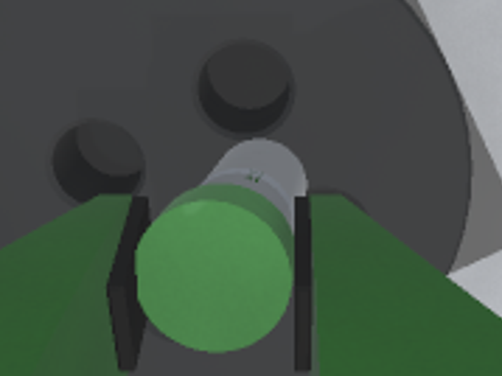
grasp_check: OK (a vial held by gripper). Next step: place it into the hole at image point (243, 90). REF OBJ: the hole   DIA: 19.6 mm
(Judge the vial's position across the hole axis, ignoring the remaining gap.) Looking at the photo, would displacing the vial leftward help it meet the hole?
Yes

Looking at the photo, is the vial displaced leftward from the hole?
No

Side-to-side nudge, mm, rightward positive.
-6.7 mm

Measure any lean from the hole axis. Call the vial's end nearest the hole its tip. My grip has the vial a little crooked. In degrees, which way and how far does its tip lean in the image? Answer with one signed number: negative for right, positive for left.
-6°

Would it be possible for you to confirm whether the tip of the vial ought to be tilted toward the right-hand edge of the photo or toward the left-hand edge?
It ought to be tilted toward the left-hand edge.

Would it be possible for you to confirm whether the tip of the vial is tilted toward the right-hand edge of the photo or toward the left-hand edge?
It is tilted toward the right-hand edge.

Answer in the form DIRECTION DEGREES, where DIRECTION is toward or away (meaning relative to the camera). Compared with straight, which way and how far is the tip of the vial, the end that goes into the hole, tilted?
away 4

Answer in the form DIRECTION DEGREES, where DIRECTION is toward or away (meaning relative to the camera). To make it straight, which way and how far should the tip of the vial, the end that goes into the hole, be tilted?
toward 4

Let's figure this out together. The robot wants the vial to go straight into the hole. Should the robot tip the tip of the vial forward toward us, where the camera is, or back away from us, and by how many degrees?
Forward toward us, 4 degrees.

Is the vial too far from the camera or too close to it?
Too far from the camera, by 11.7 mm.

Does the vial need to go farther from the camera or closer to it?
Closer to the camera, by 11.7 mm.

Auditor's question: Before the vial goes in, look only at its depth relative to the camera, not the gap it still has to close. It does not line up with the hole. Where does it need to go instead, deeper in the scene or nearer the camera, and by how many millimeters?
Nearer the camera, 11.7 mm
